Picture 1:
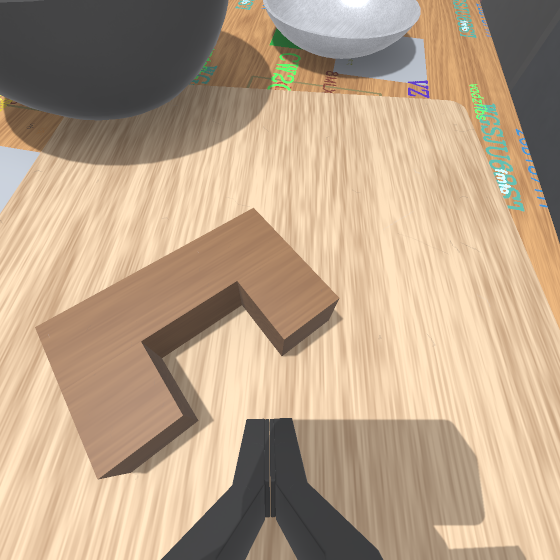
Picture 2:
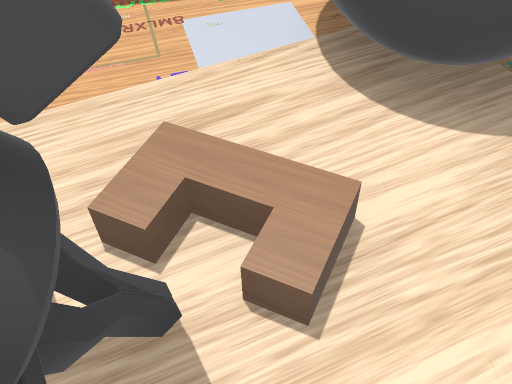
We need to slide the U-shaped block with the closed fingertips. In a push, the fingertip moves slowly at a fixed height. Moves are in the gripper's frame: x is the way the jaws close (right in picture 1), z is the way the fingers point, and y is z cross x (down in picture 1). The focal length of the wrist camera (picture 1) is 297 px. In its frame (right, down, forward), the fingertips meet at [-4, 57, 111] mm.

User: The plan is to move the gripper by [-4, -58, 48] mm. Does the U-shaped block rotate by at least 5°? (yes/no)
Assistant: yes

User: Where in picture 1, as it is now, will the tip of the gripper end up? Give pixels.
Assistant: [260, 262]

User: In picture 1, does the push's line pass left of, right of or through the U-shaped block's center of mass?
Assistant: Right of it
